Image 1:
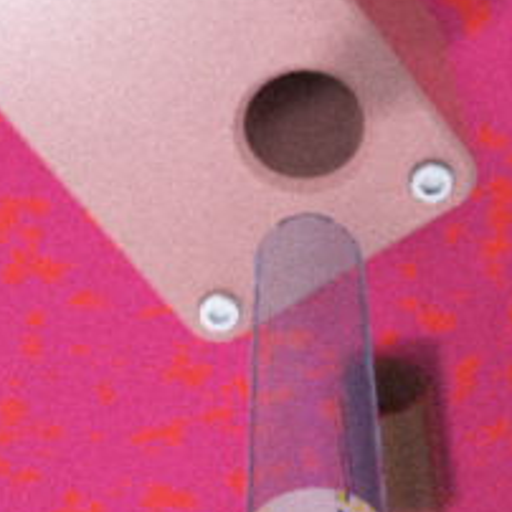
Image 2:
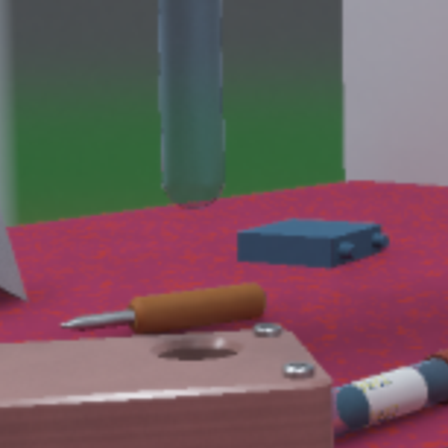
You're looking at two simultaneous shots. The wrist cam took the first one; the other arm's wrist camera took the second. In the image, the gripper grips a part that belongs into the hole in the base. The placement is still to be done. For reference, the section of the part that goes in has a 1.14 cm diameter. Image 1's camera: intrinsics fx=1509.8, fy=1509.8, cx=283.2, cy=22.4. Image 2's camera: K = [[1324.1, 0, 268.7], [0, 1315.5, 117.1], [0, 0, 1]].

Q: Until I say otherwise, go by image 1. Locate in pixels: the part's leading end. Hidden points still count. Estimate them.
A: (307, 240)
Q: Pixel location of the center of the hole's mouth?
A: (304, 130)
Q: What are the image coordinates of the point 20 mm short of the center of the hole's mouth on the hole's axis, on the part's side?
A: (306, 212)
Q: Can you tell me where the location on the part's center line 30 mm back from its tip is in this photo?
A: (312, 418)
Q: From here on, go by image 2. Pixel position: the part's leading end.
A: (193, 209)
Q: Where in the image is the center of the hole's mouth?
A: (197, 349)
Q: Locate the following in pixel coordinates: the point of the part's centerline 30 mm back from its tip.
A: (190, 45)
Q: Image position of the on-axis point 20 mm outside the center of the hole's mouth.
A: (194, 241)
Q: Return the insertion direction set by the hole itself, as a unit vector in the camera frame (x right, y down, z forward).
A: [0.02, 1.00, 0.05]
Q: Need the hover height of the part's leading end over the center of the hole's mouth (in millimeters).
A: 26 mm
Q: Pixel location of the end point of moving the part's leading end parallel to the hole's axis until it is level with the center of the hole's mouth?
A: (197, 349)
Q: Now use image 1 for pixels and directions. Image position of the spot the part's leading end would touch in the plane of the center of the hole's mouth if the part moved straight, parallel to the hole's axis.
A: (304, 130)
